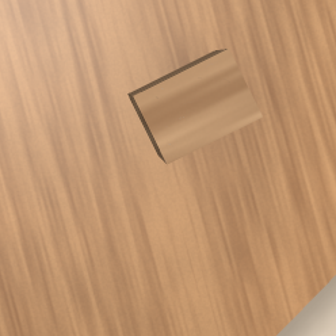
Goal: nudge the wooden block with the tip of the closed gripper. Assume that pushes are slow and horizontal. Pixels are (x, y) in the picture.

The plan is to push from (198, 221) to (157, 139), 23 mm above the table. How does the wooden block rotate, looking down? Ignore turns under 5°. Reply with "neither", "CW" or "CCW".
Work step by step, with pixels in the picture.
In the picture, it goes mostly up.
The center of mass is at (192, 104).
The push's line passes left of the center of mass.
Pushing up, left of the center of mass, turns it clockwise.
Answer: CW
